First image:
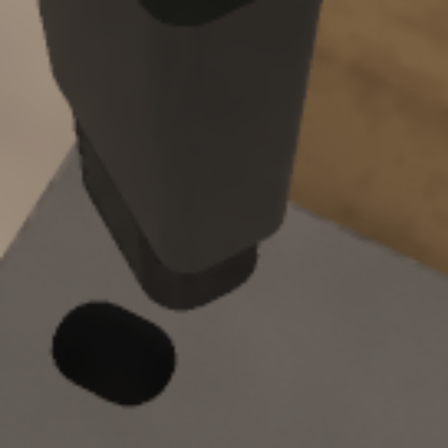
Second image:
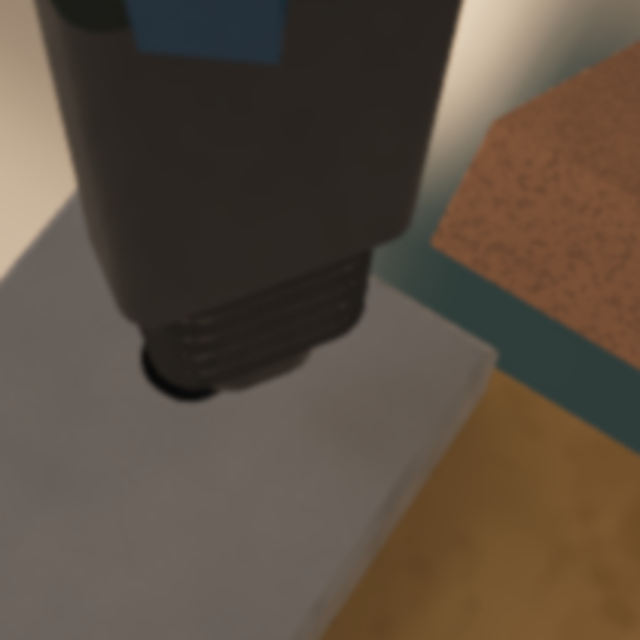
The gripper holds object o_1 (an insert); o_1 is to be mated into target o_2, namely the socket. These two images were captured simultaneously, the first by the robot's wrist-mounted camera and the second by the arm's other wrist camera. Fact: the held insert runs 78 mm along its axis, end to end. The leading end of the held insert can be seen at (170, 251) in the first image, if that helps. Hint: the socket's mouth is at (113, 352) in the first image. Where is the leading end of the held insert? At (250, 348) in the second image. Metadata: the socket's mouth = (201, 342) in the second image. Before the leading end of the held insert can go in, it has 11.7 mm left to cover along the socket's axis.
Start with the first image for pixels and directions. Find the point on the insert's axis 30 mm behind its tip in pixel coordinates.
(162, 69)
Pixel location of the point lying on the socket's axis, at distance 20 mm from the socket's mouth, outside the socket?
(100, 266)
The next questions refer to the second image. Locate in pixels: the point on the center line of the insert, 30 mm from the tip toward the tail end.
(251, 145)
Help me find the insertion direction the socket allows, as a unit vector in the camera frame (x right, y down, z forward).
[-0.03, 0.44, 0.90]
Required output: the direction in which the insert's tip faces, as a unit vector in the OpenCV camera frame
[-0.03, 0.44, 0.90]
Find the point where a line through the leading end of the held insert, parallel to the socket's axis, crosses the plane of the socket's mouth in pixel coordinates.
(250, 405)
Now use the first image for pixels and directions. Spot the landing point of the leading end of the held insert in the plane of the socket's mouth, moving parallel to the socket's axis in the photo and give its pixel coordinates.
(172, 302)
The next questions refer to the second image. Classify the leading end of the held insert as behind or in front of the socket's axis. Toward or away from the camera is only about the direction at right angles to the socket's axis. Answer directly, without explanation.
in front
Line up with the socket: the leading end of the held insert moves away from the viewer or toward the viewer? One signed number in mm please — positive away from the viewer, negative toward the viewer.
+5.8
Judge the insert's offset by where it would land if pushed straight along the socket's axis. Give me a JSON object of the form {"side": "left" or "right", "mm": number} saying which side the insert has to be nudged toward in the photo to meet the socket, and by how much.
{"side": "left", "mm": 3.9}
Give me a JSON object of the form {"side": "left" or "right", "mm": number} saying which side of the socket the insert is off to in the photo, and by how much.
{"side": "right", "mm": 3.9}
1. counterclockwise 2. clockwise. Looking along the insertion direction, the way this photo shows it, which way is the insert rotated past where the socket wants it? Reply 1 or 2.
2
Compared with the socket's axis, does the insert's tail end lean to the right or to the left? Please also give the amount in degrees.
0°
